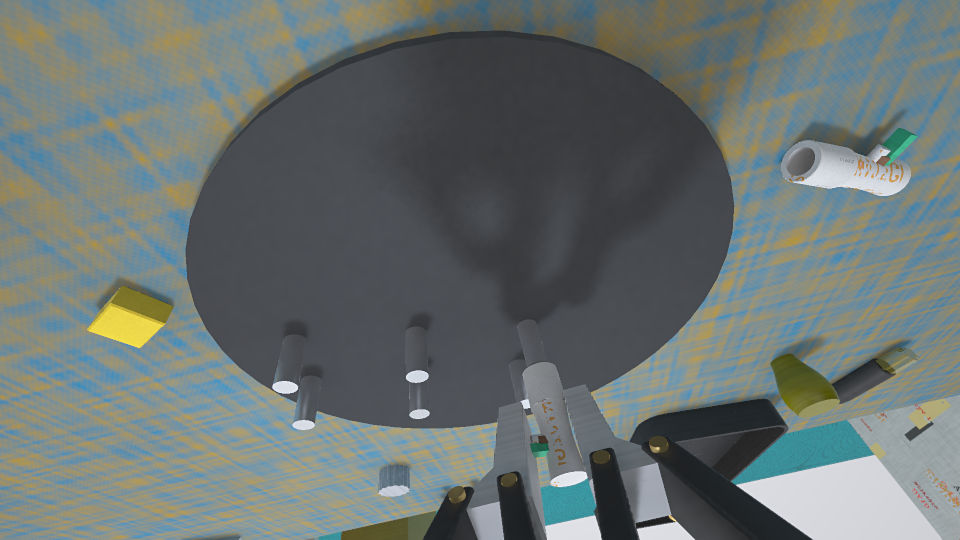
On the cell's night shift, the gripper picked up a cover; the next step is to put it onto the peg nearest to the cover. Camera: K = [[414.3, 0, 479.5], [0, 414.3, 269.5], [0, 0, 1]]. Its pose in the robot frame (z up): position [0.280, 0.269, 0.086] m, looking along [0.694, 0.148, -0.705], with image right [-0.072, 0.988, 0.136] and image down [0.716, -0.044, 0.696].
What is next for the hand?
It's lined up and straight, so slide it straight on.

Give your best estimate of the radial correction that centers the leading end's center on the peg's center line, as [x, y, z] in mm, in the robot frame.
[0.0, 0.0, 0.0]

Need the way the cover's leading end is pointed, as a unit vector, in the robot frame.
[0.01, 0.00, -1.00]

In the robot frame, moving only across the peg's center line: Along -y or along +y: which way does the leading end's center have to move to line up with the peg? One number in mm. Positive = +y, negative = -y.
0.0

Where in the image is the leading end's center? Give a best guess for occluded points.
(539, 371)

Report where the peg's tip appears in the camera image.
(538, 366)

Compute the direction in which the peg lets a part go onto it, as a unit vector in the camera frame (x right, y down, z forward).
[-0.14, -0.70, 0.70]

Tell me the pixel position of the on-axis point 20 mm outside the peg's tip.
(551, 414)

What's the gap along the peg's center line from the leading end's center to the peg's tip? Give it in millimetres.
2.0 mm

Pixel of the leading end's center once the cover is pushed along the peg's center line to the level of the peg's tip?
(538, 366)

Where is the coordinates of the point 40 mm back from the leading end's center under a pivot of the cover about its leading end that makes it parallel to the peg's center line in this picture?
(568, 479)

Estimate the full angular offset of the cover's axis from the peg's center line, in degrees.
1°
